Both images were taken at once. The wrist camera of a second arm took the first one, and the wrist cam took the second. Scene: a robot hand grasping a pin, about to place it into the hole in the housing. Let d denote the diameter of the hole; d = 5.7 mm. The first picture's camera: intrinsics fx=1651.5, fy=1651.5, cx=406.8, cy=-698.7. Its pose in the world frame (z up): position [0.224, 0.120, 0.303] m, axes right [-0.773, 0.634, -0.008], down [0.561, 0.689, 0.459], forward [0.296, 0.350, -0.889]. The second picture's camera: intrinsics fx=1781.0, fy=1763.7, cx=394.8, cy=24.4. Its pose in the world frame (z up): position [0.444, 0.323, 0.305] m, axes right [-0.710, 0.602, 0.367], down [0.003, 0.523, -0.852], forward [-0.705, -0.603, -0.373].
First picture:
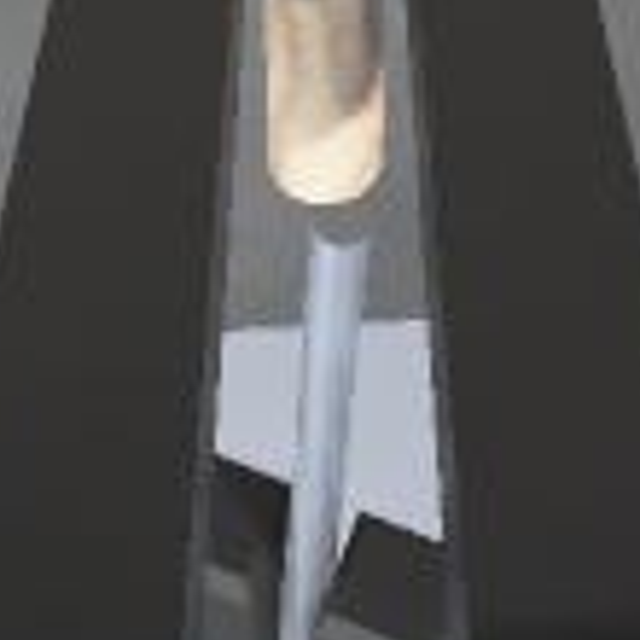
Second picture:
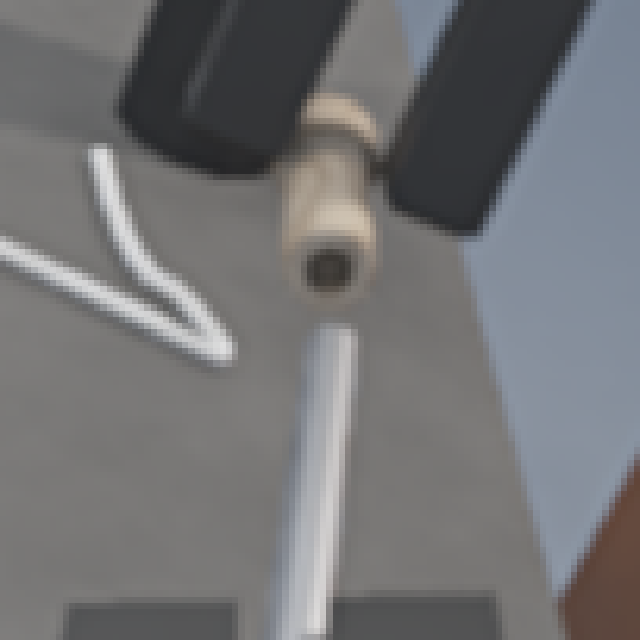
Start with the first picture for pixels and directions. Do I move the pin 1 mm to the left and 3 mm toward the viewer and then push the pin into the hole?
No. Swing the pin's rear end 3.6° to the right, pivoting on its tip. Then make that move, and guide it straight in.
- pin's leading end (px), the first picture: (341, 221)
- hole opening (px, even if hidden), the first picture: (325, 158)
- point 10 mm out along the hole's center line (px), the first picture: (325, 243)
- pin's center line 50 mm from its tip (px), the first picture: (309, 572)
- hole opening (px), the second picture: (329, 270)
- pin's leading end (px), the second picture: (331, 349)
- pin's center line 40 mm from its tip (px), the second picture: (303, 580)
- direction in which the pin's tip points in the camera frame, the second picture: [0.02, -0.29, 0.96]
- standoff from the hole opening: 11 mm
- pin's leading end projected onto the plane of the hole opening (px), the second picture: (329, 300)
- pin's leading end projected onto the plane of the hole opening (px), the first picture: (341, 128)
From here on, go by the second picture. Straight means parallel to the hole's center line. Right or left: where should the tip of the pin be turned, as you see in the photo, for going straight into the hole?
left
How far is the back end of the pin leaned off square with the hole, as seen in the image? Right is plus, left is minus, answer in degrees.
-3.9°
